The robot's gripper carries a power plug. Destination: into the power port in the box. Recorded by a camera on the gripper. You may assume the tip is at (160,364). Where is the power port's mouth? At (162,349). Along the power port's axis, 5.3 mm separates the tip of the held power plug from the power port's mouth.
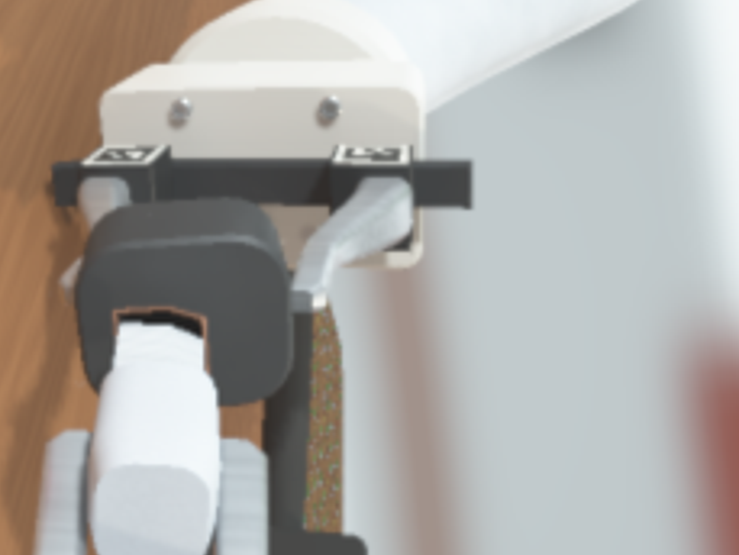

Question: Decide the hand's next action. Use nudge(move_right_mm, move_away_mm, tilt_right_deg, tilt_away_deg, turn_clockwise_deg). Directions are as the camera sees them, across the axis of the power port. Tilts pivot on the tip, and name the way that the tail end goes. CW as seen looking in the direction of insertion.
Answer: nudge(0.2, 0.1, 0, 0, -7)
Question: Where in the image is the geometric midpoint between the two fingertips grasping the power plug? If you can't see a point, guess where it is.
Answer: (155,442)
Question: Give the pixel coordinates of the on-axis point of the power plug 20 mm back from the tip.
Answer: (156,432)
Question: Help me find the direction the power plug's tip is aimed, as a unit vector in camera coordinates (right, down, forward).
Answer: [0.00, -0.41, 0.91]
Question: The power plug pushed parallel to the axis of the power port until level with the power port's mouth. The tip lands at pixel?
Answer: (160,348)
